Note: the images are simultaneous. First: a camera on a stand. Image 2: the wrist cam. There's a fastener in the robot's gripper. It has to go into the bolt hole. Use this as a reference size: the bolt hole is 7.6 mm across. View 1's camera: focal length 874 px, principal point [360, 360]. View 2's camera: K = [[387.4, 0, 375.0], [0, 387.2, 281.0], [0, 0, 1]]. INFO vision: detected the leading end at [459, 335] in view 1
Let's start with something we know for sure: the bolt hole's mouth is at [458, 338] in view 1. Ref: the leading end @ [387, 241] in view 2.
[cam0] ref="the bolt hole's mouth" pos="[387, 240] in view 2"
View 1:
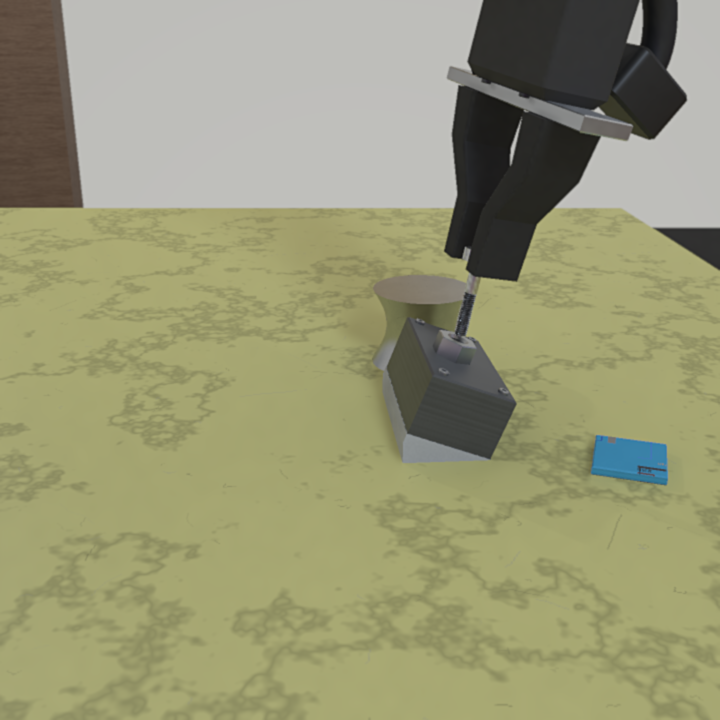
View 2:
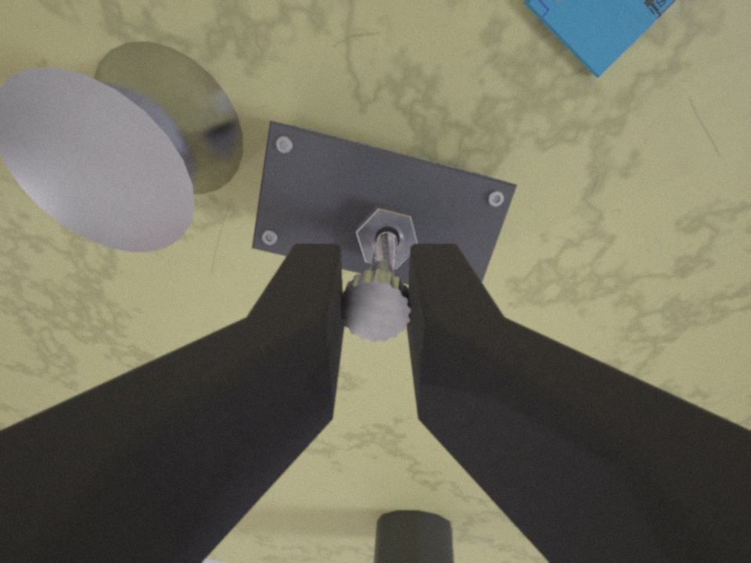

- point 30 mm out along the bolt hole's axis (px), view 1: [485, 278]
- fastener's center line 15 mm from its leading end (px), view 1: [467, 303]
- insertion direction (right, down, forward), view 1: [-0.36, 0.88, 0.31]
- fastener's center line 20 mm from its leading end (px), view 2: [381, 270]
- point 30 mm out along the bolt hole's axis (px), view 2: [391, 271]
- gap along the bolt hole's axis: 2 mm
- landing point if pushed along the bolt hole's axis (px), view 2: [387, 239]
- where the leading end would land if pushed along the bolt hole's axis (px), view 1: [458, 338]
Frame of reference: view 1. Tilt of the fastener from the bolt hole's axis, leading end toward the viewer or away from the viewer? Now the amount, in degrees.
0°
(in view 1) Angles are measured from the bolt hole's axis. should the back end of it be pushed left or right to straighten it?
right
